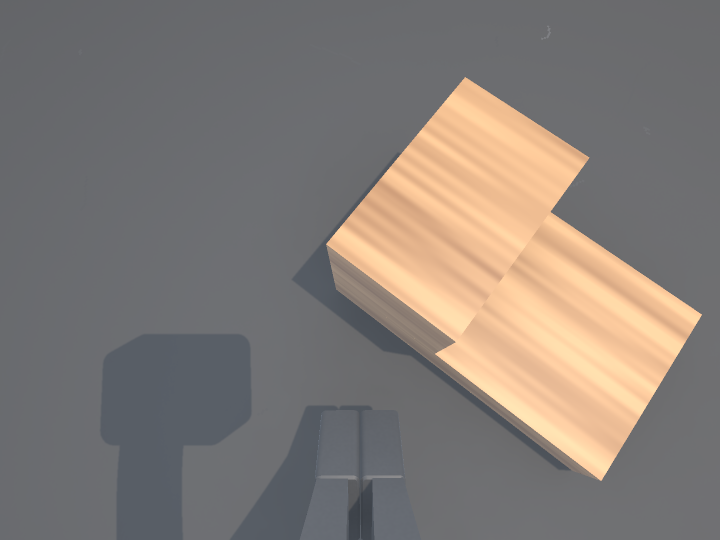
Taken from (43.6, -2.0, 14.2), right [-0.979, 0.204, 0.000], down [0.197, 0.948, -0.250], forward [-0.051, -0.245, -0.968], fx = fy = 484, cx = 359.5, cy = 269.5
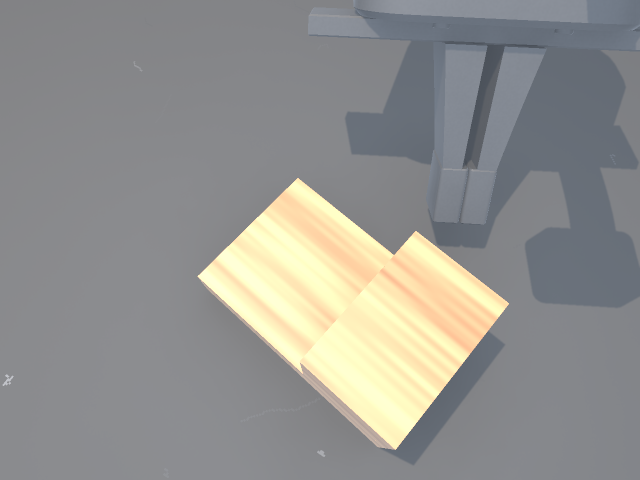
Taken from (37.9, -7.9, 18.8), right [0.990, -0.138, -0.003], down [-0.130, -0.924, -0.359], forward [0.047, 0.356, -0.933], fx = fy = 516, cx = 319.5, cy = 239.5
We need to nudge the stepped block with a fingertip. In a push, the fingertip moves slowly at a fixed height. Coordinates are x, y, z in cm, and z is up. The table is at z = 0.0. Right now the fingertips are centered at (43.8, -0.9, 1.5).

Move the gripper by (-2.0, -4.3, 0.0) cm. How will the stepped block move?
It slides, and turns clockwise by about 25° (seen from above).
